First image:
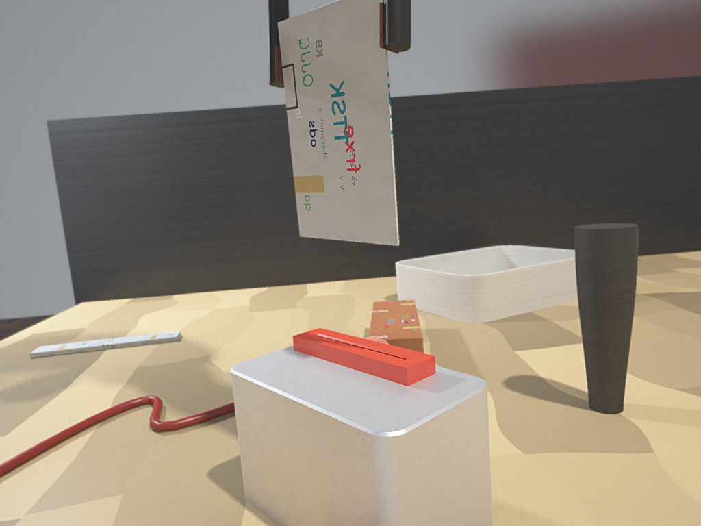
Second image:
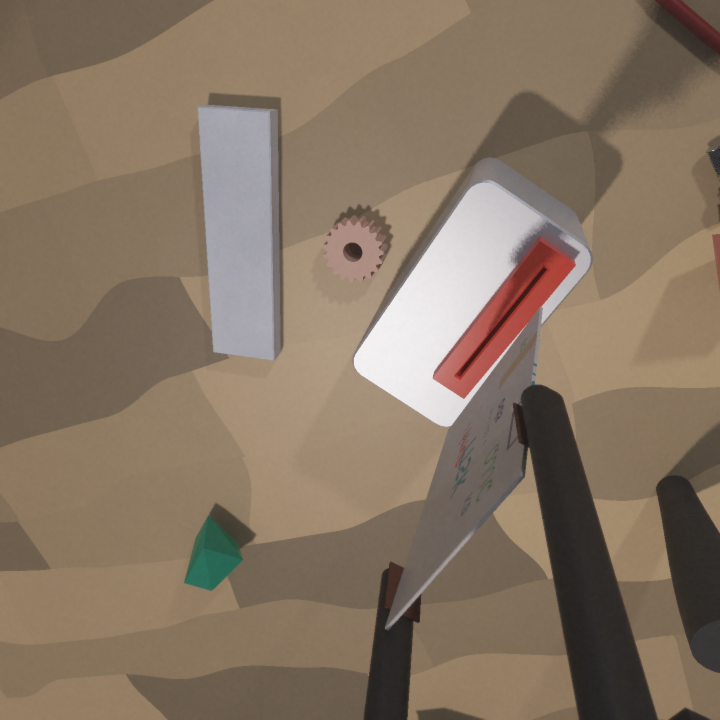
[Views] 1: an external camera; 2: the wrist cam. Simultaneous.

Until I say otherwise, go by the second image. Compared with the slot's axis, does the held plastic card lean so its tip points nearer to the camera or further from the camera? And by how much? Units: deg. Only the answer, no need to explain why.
nearer, 0.8°
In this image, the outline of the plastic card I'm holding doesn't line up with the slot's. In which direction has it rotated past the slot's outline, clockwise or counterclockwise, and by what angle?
Counterclockwise, 3.7°.
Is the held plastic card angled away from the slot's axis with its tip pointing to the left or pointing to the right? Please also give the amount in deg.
right, 4.3°
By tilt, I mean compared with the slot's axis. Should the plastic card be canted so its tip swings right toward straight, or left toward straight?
Left
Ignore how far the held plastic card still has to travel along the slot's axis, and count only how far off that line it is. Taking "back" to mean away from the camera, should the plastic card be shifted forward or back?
back
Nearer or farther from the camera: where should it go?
farther
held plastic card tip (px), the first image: [345, 240]
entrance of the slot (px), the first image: [356, 344]
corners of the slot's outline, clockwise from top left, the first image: [315, 334], [318, 333], [407, 357], [404, 358]
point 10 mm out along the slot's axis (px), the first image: [355, 321]
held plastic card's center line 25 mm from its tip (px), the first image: [339, 176]
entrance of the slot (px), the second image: [499, 325]
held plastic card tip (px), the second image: [492, 372]
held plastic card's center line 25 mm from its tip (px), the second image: [482, 411]
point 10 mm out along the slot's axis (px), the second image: [498, 335]
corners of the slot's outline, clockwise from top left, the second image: [542, 268], [546, 271], [460, 376], [457, 374]
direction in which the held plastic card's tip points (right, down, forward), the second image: [0.29, -0.43, 0.86]
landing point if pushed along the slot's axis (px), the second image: [495, 322]
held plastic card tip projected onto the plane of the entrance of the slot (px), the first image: [353, 346]
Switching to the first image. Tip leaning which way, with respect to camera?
Away from the camera.
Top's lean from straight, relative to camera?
4.4° toward the camera.
